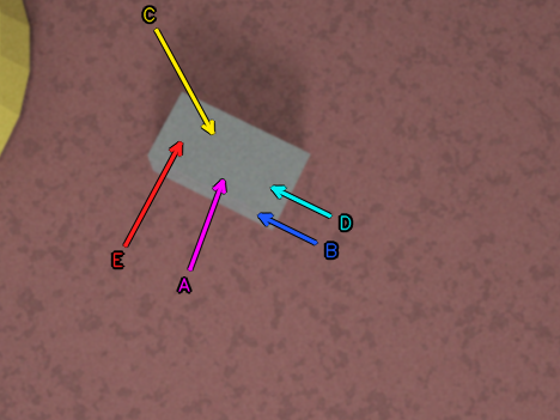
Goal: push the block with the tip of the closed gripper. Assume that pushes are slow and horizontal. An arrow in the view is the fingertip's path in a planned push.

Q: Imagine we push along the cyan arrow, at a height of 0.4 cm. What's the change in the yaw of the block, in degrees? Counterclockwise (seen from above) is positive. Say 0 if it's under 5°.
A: 0

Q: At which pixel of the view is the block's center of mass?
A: (228, 162)

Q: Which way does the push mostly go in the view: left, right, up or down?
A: left

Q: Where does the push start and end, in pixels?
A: From (329, 215) to (273, 188)
